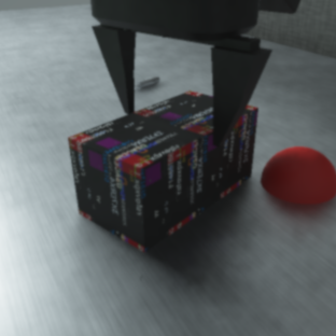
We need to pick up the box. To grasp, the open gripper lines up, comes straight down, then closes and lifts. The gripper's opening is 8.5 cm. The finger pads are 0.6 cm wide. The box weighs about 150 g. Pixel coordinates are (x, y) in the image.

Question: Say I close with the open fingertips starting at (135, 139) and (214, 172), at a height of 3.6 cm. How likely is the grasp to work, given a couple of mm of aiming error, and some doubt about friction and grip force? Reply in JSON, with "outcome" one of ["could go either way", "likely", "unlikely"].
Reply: {"outcome": "likely"}
